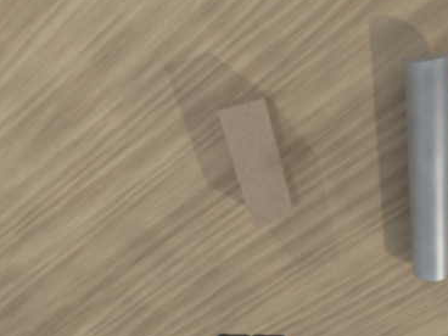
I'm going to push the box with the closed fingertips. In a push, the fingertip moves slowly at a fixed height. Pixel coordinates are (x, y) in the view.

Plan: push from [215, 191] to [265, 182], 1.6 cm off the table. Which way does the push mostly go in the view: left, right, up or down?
right

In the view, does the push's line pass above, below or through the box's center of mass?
Below it

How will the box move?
It slides, and turns counterclockwise by about 30° (seen from above).
